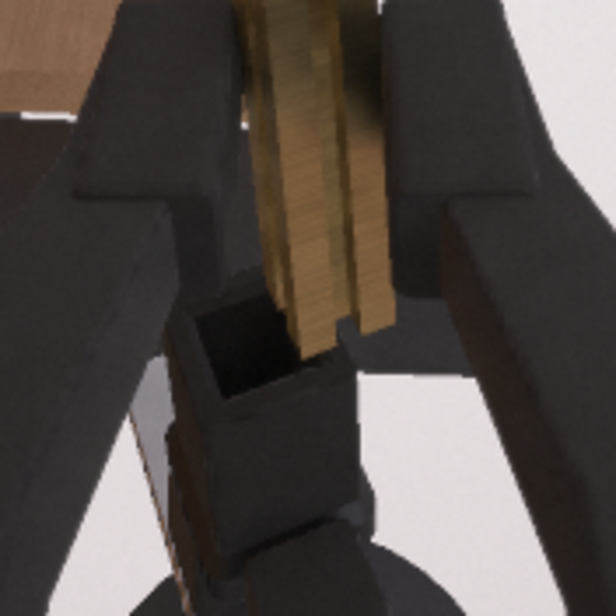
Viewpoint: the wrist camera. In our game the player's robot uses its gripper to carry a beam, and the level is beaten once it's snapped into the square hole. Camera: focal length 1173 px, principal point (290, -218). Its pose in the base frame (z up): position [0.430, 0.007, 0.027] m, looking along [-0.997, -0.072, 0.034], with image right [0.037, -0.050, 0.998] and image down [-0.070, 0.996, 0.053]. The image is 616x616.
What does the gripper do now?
Tilt the beam's tail end 2.8° closer to the camera, pivoting on its tip. Move the beam 8.0 mm left and 4.1 mm farther from the camera. Then guide it straight in.
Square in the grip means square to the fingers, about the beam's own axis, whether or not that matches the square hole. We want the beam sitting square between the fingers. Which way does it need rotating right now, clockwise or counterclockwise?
It needs rotating clockwise, by 22.7°.
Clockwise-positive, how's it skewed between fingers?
-22.7°
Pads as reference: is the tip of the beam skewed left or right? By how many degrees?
2.3° right
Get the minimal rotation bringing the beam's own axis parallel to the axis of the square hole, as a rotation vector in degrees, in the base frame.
[-1, -1, 3]
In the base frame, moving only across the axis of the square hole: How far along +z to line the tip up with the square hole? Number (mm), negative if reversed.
-8.2
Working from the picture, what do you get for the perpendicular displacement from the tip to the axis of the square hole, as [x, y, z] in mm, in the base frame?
[-3.6, -1.1, -8.2]
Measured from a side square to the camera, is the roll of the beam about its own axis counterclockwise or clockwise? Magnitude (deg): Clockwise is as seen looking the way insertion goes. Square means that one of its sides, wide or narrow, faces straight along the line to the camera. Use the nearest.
18.7° counterclockwise
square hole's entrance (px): (254, 333)
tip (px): (329, 302)
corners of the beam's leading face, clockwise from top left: (266, 283), (354, 251), (395, 322), (301, 359)
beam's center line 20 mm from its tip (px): (315, 147)
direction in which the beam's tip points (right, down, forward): [0.08, 0.91, 0.41]
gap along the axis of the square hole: 8.8 mm
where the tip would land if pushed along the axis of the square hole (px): (332, 361)
